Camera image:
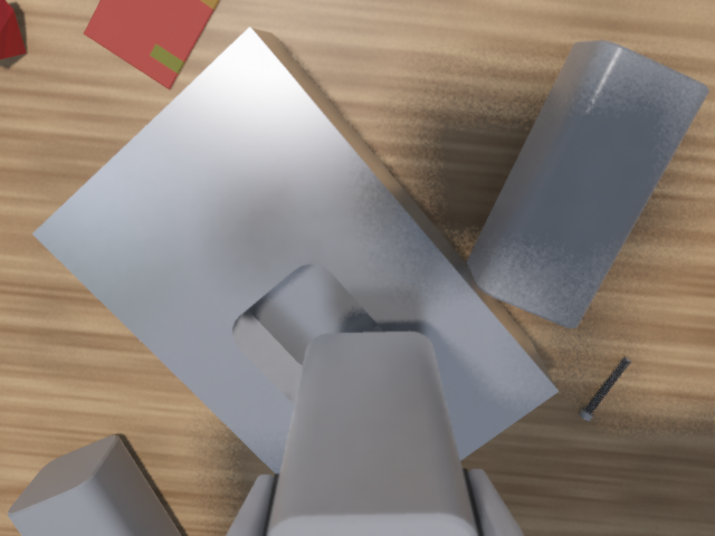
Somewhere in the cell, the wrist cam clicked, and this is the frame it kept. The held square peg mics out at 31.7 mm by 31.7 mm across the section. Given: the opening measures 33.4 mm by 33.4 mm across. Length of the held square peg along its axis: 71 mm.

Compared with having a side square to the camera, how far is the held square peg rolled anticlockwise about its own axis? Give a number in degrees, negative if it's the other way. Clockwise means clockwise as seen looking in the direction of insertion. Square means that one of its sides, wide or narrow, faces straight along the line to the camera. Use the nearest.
1
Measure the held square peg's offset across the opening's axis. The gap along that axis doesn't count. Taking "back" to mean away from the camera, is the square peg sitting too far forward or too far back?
too far back
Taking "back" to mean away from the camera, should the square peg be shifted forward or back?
forward
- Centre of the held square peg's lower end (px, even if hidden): (370, 390)
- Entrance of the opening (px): (308, 337)
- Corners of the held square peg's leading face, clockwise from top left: (307, 335), (431, 332), (431, 442), (313, 444)
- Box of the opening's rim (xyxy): [221, 253, 395, 415]
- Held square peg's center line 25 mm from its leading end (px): (371, 443)
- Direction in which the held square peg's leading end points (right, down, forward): [0.01, -0.29, 0.96]
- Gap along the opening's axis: 16.1 mm
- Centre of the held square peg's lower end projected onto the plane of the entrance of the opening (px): (370, 362)
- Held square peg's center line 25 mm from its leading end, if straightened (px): (370, 444)
